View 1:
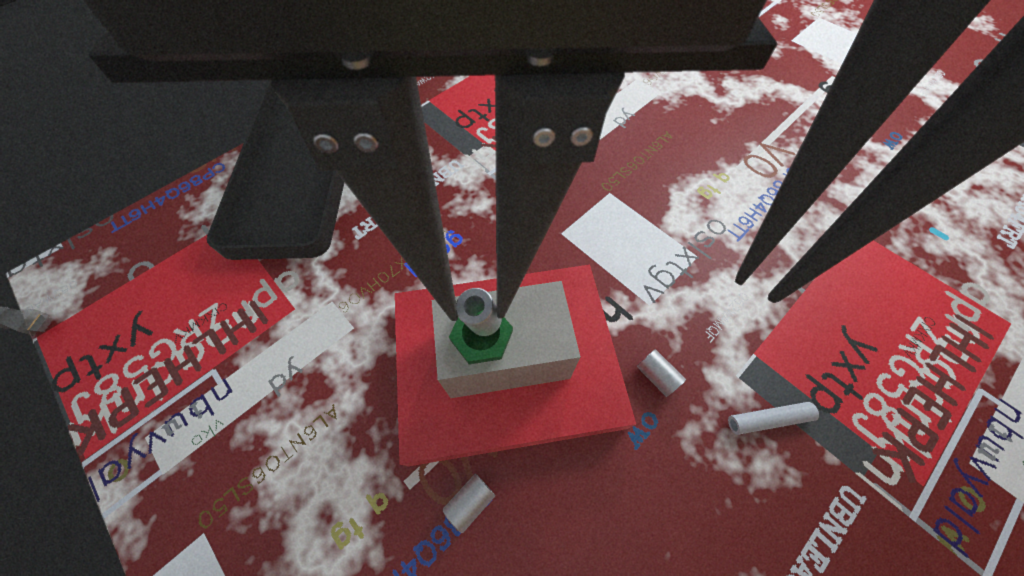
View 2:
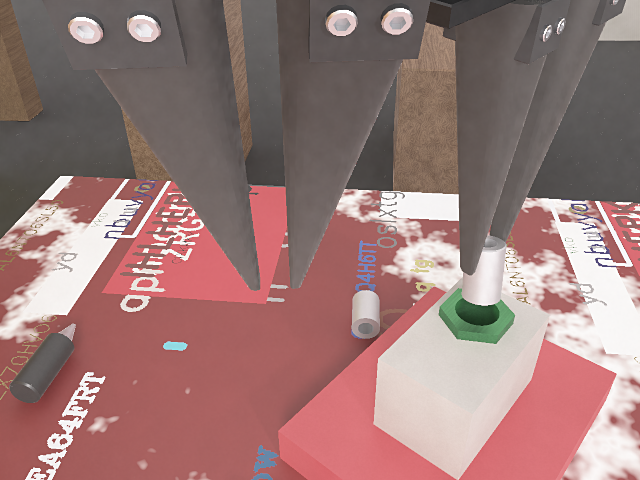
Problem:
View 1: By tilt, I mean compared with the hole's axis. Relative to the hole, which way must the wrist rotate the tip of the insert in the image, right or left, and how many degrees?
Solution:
Left, 8 degrees

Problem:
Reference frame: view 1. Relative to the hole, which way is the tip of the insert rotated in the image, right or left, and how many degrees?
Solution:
Right, 8 degrees

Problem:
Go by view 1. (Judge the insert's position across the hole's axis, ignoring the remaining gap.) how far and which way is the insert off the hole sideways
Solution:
3.4 mm right

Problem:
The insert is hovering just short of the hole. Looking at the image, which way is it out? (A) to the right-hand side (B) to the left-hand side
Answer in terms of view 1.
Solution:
A

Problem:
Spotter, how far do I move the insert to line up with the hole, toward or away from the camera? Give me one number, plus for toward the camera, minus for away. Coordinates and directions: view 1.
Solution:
+1.5 mm

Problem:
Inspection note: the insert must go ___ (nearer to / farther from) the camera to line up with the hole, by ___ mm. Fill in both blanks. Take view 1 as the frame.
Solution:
Nearer to, 1.5 mm

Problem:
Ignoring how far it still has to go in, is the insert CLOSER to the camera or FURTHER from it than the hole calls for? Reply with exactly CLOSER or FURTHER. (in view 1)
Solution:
FURTHER

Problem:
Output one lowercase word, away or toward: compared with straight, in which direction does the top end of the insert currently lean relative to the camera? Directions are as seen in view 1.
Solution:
toward

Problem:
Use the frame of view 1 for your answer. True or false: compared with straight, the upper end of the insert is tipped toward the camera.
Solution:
True

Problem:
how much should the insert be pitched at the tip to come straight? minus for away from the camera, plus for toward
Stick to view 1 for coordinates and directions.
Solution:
+8°
